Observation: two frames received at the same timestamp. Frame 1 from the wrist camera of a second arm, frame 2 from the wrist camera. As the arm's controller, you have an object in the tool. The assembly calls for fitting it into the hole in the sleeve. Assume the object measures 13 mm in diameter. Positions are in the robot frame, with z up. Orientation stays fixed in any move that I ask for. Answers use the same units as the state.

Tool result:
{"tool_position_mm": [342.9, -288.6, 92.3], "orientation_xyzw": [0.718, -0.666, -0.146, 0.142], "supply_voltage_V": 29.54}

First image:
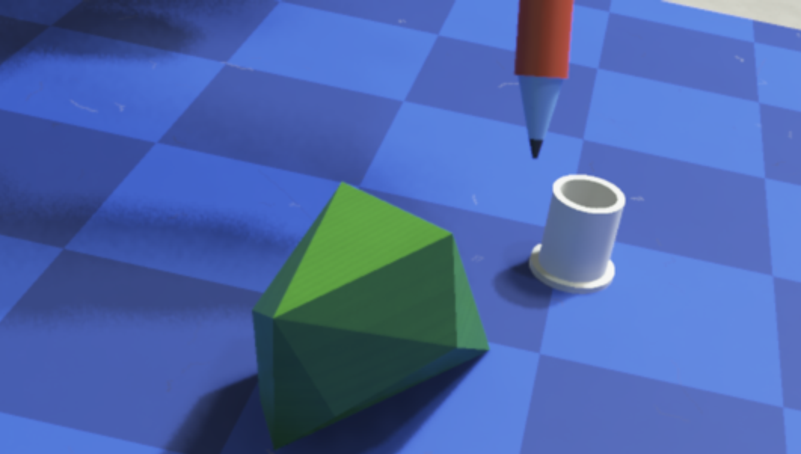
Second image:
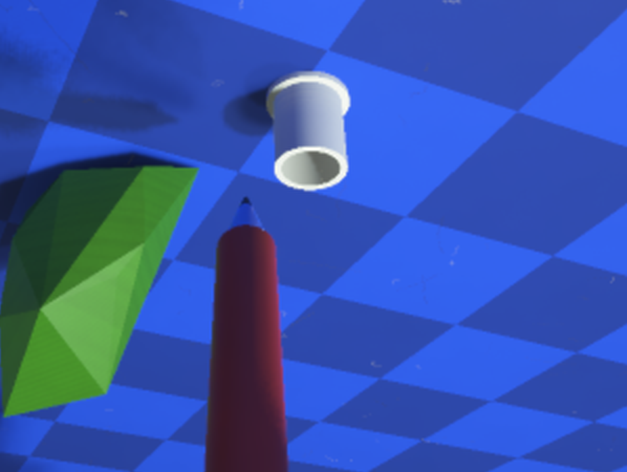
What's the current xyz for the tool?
[342.9, -288.6, 92.3]
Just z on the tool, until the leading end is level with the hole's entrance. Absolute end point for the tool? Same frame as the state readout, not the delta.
[342.9, -288.6, 83.0]
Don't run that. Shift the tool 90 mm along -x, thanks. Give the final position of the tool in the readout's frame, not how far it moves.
[252.9, -288.6, 92.3]
